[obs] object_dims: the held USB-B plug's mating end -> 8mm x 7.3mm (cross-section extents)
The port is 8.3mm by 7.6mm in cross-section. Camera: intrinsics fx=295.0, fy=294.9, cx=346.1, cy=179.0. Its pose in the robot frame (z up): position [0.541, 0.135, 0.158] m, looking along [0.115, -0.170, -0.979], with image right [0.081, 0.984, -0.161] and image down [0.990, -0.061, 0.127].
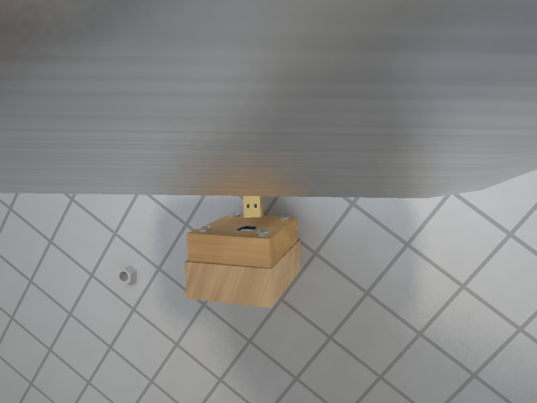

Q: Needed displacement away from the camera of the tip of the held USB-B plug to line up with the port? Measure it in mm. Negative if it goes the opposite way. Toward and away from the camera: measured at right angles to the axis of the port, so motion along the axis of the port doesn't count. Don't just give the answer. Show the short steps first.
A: Tip at [254, 217], port at [247, 228]
Gap along the axis ≈ 6.2 mm
Pushed straight in, it lands at [255, 229]
Its miss has a component of 1.4 px closer to the camera
Scale that way ≈ 0.58 px/mm
Offset = 1.4 / 0.58 = 2.4 mm
Final answer: 2.4
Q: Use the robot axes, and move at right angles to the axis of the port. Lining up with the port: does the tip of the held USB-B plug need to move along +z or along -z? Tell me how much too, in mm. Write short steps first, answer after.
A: Move right ≈ -3.6 mm, along [0.08, 0.88, -0.46]
Move farther from the camera ≈ 2.4 mm, along [-0.04, -0.46, -0.89]
z: -3.6 × -0.46 + 2.4 × -0.89 = -0.5 mm
Final answer: -z, 0.5 mm
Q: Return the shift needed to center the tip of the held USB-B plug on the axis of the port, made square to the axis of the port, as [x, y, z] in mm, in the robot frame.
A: [-0.4, -4.3, -0.4]
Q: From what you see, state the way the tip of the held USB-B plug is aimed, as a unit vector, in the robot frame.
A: [0.99, -0.01, 0.13]
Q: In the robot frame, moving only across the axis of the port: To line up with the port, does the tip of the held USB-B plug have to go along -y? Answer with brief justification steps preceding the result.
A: Move right ≈ -3.6 mm, along [0.08, 0.88, -0.46]
Move farther from the camera ≈ 2.4 mm, along [-0.04, -0.46, -0.89]
y: -3.6 × 0.88 + 2.4 × -0.46 = -4.3 mm
Final answer: Yes
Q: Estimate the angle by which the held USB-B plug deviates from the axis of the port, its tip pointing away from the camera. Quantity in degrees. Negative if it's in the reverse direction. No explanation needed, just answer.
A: -9
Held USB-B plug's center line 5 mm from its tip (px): [254, 206]
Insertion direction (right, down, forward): [-0.01, 0.99, 0.13]
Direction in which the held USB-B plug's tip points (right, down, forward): [0.05, 1.00, -0.01]
